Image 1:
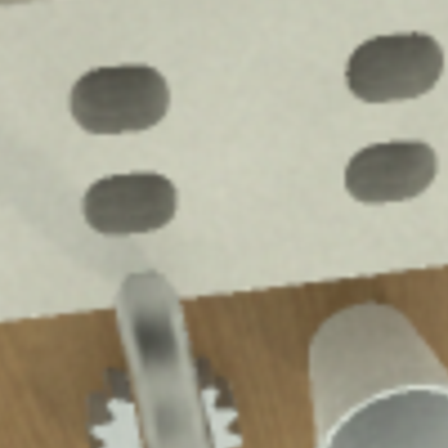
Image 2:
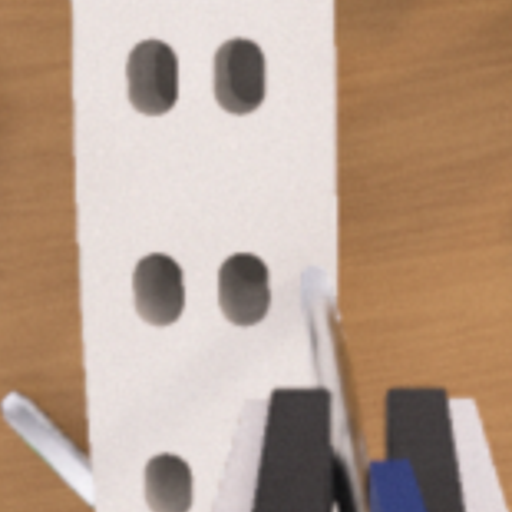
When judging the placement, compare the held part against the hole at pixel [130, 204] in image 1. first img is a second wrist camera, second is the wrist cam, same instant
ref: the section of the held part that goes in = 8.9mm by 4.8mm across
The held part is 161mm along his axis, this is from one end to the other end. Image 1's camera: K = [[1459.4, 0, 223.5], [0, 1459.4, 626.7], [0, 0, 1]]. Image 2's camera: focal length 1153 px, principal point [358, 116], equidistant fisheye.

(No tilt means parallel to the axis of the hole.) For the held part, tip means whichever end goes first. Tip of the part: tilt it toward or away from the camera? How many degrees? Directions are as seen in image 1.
Away, 2.4°
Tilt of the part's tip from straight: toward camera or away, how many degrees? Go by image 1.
Toward, 2.4°
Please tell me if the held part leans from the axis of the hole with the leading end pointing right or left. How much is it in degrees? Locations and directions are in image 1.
0.0°
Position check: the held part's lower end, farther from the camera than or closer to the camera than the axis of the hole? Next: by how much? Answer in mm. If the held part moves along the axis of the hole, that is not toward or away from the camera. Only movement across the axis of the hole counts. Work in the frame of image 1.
farther, 11.8 mm
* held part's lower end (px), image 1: [142, 281]
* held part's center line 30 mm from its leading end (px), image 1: [171, 416]
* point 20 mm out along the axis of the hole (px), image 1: [148, 283]
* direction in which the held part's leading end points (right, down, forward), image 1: [-0.16, -0.73, 0.67]
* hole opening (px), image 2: [243, 289]
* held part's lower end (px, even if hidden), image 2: [313, 286]
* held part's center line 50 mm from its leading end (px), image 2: [330, 369]
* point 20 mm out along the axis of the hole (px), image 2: [236, 318]
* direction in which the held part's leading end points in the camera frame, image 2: [-0.08, -0.07, 0.99]
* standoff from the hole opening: 0.2 mm
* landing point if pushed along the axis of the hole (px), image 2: [313, 285]
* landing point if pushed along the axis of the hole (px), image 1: [142, 280]
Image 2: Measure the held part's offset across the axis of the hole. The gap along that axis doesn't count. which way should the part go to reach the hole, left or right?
left
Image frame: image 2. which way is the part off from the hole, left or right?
right
